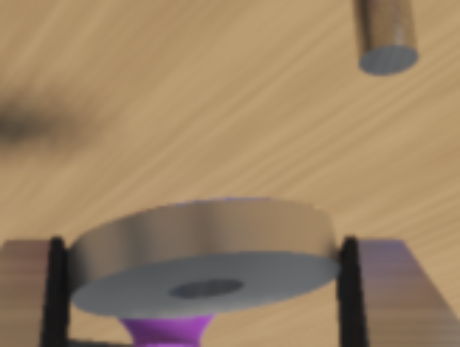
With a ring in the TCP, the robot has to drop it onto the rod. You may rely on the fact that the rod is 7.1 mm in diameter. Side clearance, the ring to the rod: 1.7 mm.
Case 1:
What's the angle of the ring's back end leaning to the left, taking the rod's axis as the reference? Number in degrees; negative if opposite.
-4.0
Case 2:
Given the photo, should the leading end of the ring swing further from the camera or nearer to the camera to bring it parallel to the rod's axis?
Further
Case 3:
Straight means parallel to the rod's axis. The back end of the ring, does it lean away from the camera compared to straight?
Yes
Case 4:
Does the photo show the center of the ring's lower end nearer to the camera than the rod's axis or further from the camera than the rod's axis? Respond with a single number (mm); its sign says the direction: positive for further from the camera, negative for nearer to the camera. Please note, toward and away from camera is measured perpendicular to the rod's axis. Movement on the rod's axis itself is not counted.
21.3
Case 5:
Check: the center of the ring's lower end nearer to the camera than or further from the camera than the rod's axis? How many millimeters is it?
Further, 21.3 mm
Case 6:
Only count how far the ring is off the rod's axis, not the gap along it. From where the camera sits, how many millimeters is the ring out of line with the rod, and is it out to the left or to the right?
25.4 mm, to the left
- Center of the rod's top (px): [388, 61]
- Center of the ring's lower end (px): [200, 241]
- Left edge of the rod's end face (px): [358, 63]
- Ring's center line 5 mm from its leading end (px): [204, 276]
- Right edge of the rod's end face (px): [419, 58]
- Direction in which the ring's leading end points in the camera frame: [-0.11, -0.95, 0.29]
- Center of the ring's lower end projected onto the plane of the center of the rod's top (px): [197, 154]
